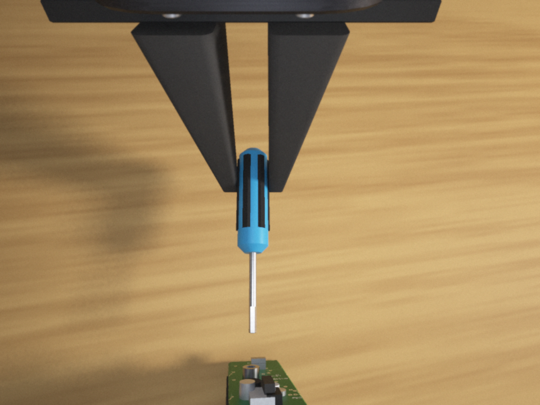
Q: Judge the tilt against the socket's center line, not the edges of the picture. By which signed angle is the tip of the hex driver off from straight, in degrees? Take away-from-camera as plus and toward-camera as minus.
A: -3°

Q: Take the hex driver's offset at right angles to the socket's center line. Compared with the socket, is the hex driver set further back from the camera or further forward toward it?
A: Further forward

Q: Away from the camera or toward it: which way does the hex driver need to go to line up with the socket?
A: away

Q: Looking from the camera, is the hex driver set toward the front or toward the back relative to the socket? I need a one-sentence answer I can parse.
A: It is set toward the front.
